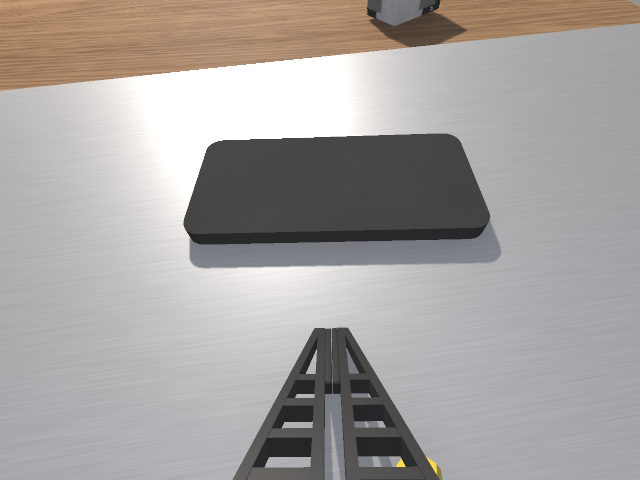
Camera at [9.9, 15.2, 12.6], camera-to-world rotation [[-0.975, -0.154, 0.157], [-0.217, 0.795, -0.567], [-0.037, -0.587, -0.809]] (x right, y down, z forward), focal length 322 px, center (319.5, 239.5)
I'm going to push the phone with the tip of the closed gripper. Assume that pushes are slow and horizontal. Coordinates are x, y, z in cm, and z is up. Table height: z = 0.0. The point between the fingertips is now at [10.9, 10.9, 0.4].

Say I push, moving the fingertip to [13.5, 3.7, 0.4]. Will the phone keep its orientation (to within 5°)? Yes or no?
No

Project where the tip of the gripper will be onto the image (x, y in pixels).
[310, 191]

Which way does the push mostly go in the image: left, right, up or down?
up

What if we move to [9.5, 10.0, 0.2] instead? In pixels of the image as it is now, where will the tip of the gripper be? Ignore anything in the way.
[371, 319]
